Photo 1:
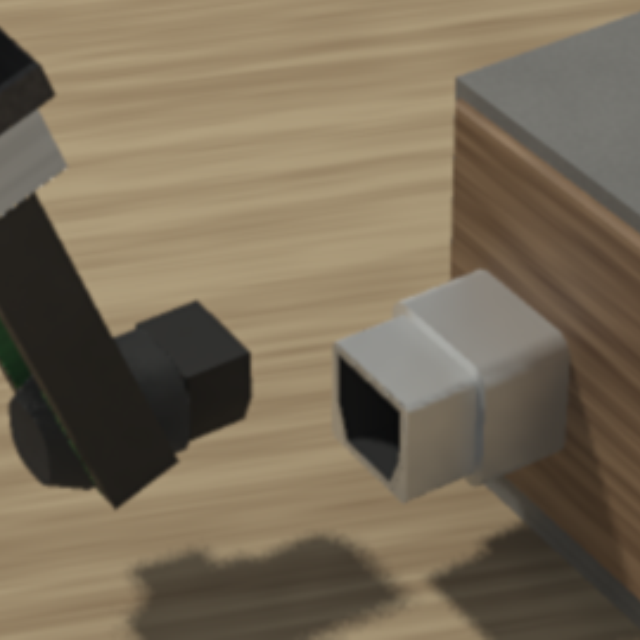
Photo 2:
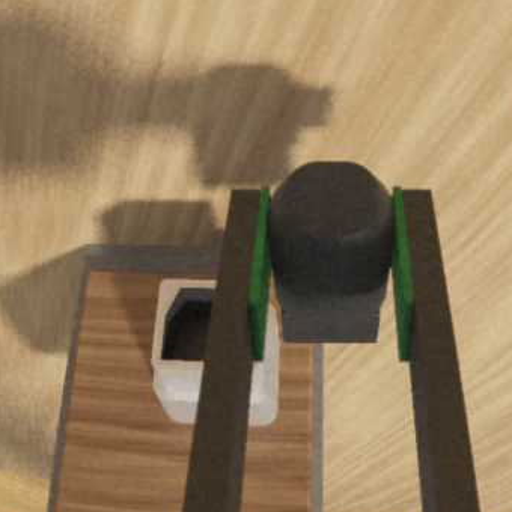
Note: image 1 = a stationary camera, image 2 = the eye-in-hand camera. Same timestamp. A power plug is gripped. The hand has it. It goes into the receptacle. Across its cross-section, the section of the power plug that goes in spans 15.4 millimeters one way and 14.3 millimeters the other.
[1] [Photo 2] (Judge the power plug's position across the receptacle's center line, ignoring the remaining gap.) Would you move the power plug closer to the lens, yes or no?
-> No
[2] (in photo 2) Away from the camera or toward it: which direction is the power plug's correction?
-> Away from the camera.
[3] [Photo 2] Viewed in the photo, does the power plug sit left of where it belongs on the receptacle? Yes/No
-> No
